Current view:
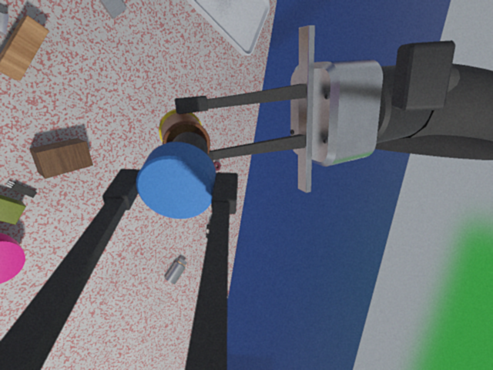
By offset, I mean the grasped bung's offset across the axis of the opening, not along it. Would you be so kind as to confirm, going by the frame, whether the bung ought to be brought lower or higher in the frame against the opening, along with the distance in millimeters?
Lower, 2.0 mm
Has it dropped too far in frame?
No
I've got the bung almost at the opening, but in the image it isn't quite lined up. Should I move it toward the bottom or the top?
bottom
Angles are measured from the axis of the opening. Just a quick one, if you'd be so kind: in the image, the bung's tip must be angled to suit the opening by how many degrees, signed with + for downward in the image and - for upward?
+14°
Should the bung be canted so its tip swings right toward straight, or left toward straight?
Left
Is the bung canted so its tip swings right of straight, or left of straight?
Right
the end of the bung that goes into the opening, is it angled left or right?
right
